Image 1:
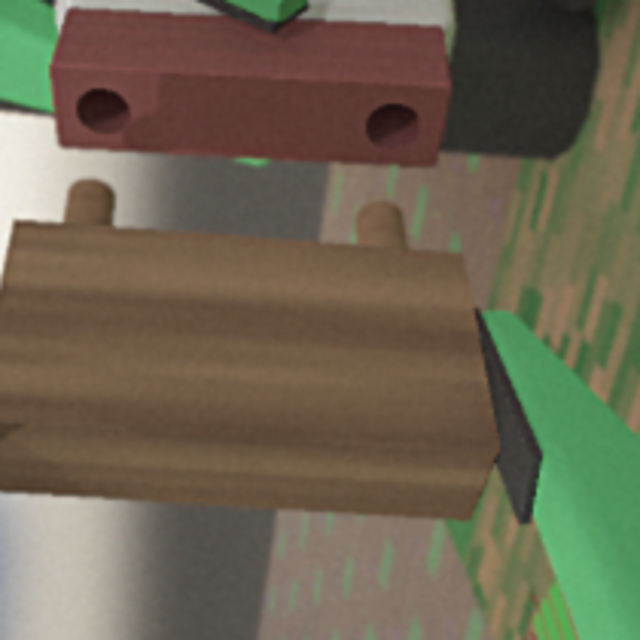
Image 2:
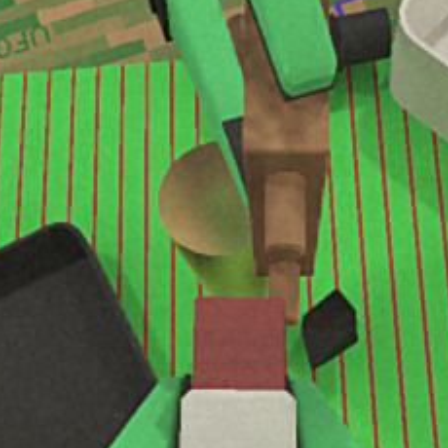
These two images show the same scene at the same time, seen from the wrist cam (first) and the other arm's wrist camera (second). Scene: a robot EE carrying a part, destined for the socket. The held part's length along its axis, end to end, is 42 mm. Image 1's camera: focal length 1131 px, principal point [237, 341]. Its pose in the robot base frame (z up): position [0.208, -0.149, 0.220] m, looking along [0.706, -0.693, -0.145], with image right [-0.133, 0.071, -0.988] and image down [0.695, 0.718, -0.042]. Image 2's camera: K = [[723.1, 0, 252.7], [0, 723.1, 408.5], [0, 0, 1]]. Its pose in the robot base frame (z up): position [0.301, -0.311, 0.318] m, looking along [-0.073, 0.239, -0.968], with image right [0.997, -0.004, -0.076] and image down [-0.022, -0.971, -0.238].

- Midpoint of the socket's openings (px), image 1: [247, 119]
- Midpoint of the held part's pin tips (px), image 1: [236, 205]
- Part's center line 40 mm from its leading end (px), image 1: [234, 457]
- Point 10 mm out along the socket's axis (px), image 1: [243, 167]
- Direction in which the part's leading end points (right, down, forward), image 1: [0.00, -0.73, 0.69]
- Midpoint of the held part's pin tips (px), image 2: [284, 293]
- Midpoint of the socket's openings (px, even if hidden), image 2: [237, 334]
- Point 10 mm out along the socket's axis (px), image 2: [237, 278]
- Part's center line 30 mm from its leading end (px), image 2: [285, 135]
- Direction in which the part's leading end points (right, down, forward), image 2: [-0.01, 0.99, -0.16]
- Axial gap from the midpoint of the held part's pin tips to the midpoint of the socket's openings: 7.1 mm
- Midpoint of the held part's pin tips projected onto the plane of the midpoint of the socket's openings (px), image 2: [284, 333]
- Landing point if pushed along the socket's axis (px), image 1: [239, 171]
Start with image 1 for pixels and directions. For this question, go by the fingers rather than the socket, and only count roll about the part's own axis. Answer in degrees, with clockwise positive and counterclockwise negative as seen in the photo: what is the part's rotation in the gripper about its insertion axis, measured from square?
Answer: +4.3°
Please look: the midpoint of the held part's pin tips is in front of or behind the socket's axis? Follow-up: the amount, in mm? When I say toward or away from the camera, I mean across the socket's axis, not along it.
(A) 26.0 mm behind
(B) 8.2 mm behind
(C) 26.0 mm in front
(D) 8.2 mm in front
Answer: B
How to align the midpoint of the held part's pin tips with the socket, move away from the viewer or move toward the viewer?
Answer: Toward
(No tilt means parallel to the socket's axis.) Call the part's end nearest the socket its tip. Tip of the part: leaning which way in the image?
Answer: Left
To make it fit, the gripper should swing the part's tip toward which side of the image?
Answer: Right
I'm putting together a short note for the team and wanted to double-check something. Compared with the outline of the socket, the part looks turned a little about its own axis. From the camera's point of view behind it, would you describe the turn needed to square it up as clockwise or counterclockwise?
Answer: Counterclockwise
